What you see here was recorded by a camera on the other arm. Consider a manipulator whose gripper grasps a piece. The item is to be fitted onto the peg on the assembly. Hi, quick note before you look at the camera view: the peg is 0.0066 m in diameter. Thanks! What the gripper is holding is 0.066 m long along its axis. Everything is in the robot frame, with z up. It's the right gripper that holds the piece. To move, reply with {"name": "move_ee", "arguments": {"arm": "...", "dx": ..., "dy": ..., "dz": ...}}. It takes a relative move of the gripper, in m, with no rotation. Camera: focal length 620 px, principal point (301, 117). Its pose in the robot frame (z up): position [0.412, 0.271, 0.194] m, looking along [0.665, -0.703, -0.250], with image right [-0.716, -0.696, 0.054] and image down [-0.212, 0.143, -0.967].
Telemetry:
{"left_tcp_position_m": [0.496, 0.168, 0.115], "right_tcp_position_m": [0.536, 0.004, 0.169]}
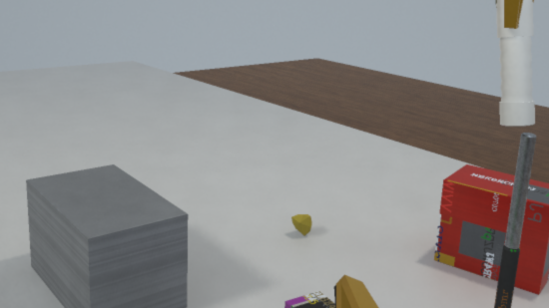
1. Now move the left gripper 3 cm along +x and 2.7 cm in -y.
{"name": "move_ee", "arguments": {"arm": "left", "dx": 0.030, "dy": -0.027, "dz": 0.000}}
